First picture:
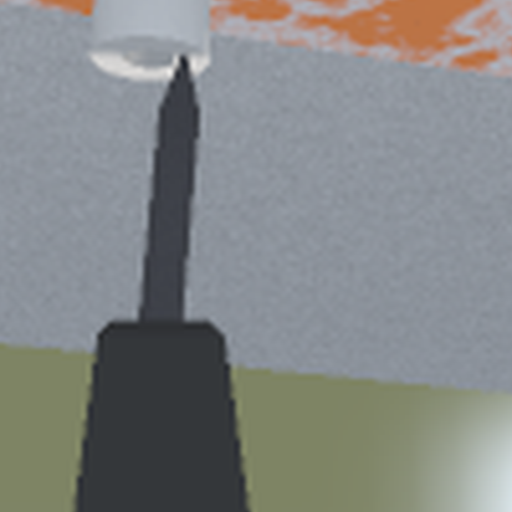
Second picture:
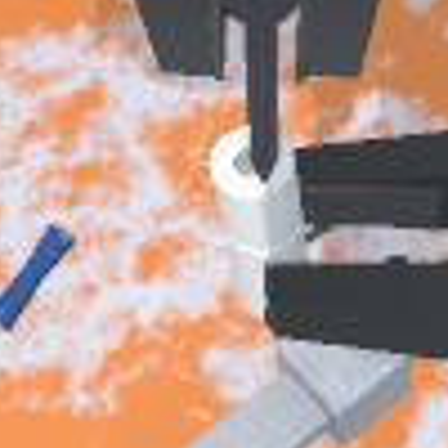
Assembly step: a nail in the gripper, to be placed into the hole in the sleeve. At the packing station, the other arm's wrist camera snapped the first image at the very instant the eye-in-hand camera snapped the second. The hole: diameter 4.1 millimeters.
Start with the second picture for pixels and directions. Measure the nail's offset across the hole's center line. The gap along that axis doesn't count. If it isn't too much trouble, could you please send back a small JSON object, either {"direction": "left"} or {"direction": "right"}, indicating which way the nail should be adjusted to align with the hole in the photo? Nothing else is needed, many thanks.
{"direction": "left"}
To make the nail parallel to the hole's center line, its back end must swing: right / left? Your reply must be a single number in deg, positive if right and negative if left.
-4.7
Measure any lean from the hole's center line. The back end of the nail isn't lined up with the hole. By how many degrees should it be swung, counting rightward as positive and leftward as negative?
-4.7°
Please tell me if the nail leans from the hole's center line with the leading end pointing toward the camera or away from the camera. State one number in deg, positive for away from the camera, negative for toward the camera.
-1.4
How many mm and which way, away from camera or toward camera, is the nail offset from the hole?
3.0 mm toward the camera.
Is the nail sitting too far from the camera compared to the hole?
No
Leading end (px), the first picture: (184, 55)
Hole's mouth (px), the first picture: (149, 59)
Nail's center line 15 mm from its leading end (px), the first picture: (167, 239)
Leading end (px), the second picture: (264, 182)
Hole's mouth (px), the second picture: (251, 161)
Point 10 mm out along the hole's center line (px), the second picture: (242, 110)
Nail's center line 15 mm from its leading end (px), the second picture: (262, 99)
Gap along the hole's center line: 0.1 mm
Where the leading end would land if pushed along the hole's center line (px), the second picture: (264, 182)
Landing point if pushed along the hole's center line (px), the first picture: (184, 53)
